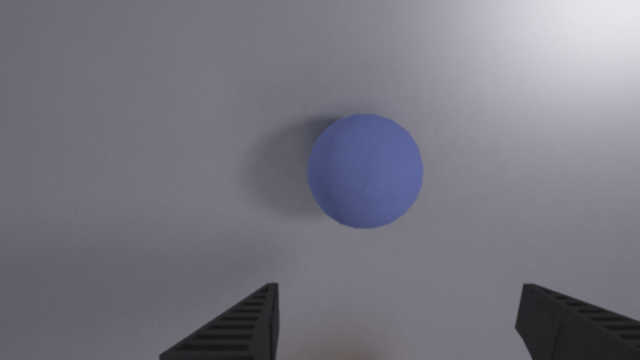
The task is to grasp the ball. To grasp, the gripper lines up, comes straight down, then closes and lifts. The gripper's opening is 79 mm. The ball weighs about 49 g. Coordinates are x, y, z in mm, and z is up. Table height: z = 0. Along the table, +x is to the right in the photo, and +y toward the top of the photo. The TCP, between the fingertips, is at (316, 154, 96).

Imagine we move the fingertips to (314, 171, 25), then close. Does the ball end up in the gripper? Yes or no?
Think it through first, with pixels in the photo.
Open fingertips: (287, 185) and (450, 186)
Their height above the table: 25 mm
Way in: clear.
The fingers overlap it by 29 mm from their tips.
Width at the pads: 53 mm
Once gripped, the pads press on it head-on.
Weight: about 49 g
Center of mass: (364, 171), 8 mm horizontally from the middle of where it's gripped
The pads can hold that.
Answer: Yes

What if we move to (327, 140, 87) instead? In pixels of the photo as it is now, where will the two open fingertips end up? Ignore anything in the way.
(313, 322) and (531, 322)

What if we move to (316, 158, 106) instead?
(275, 316) and (536, 316)
